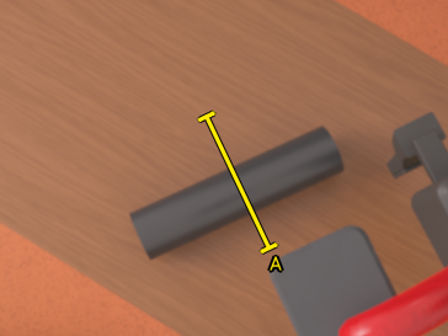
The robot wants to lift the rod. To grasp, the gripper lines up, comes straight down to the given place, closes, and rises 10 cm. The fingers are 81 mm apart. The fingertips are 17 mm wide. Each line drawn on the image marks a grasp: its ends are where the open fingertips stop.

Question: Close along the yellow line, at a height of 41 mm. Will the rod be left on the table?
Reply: Yes
